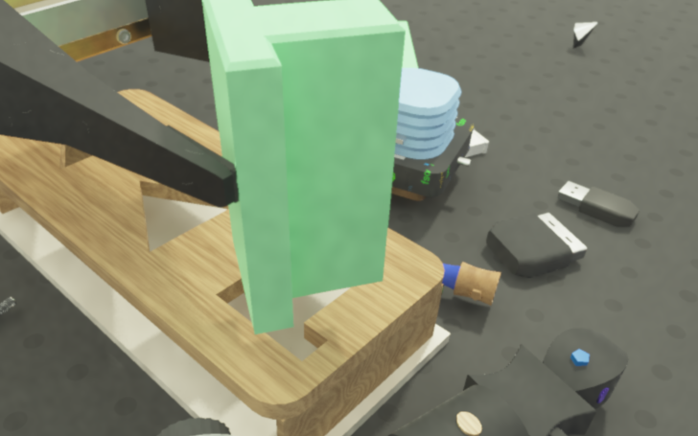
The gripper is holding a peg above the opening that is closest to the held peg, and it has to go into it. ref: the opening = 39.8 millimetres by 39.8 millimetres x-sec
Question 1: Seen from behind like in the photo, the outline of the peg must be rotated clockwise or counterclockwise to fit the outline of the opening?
counterclockwise

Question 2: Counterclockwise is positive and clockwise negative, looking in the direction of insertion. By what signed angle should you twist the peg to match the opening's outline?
+32°

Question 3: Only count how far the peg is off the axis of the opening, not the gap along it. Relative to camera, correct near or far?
Far

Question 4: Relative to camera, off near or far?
Near

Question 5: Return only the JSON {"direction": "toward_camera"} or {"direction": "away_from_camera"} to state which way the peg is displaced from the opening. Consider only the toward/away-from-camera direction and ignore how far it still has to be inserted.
{"direction": "toward_camera"}

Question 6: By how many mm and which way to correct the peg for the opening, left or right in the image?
2 mm left
